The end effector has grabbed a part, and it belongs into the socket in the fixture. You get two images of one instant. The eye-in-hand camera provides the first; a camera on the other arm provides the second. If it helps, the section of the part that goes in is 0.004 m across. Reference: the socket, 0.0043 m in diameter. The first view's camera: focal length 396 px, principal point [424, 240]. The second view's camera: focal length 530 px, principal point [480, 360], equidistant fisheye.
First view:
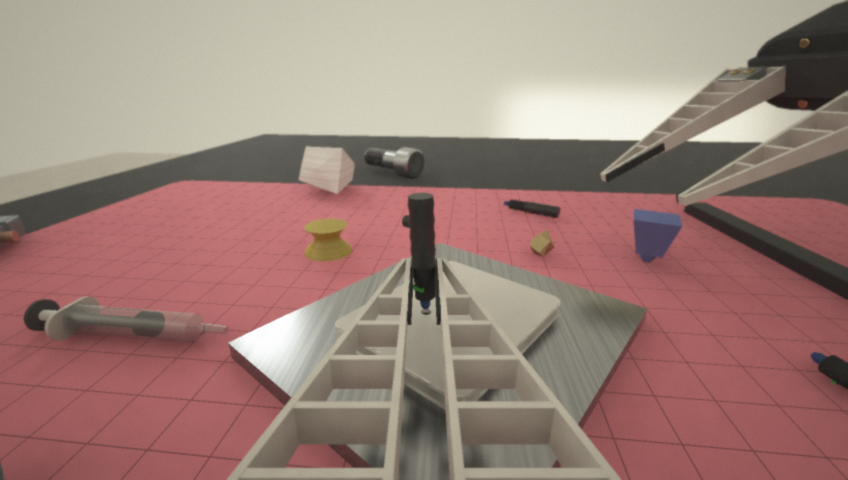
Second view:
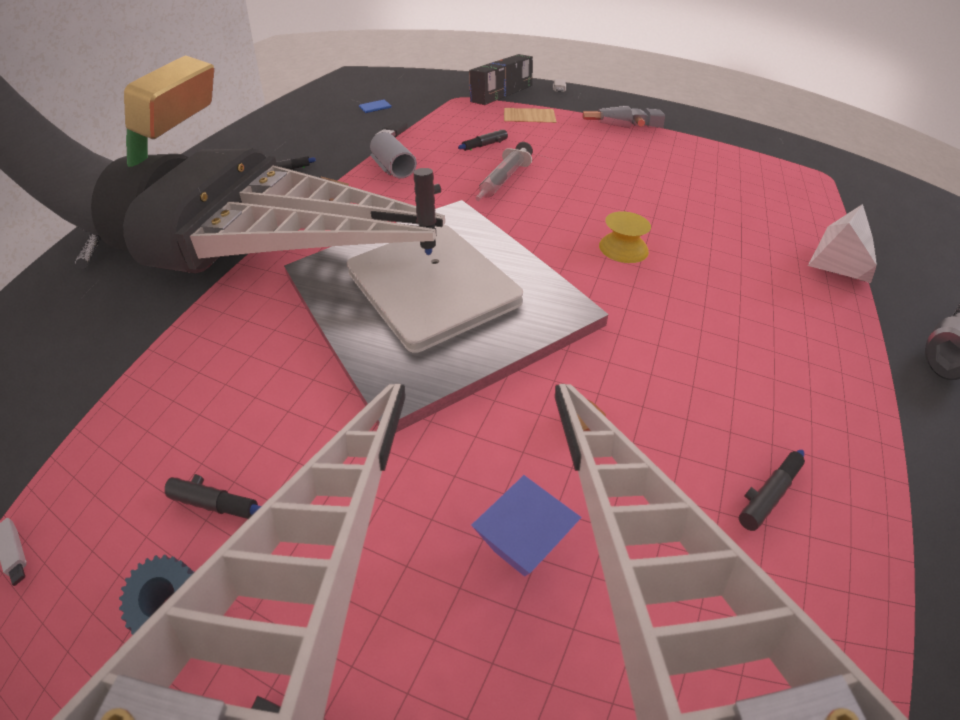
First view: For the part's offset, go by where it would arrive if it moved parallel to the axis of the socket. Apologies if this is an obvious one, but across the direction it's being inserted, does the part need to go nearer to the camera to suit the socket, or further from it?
further
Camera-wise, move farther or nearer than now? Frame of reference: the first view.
Farther
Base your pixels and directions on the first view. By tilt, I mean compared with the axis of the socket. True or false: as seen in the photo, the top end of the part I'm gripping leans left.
True
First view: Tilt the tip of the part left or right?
Left
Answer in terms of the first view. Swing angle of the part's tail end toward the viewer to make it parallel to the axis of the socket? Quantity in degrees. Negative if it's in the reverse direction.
0.3
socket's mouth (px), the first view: [426, 311]
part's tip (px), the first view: [425, 307]
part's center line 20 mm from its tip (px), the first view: [423, 260]
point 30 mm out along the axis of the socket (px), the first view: [426, 241]
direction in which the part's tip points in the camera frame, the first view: [0.04, 0.93, 0.37]
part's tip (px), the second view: [428, 254]
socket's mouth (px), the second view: [435, 261]
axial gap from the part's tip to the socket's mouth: 4 mm
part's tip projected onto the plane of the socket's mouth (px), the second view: [429, 260]
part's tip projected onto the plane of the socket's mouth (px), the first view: [425, 316]
